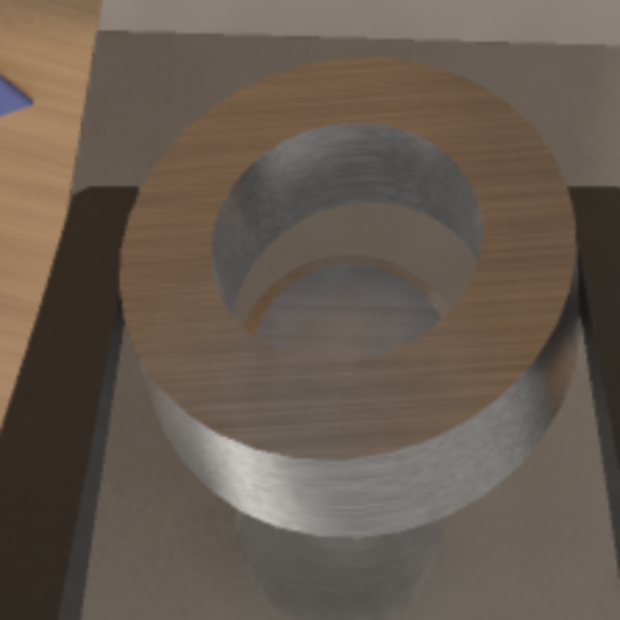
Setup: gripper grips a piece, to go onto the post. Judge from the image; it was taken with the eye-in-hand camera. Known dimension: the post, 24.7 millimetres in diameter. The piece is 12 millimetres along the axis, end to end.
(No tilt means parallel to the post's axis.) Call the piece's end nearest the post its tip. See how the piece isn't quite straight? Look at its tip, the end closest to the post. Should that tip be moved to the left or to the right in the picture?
Left
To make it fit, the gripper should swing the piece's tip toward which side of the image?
Left
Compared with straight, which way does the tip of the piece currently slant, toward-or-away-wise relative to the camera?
Toward the camera
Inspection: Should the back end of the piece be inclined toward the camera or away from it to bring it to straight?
The back end should be inclined 7° toward the camera.
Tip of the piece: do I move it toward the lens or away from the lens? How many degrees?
Away from the lens, 7°
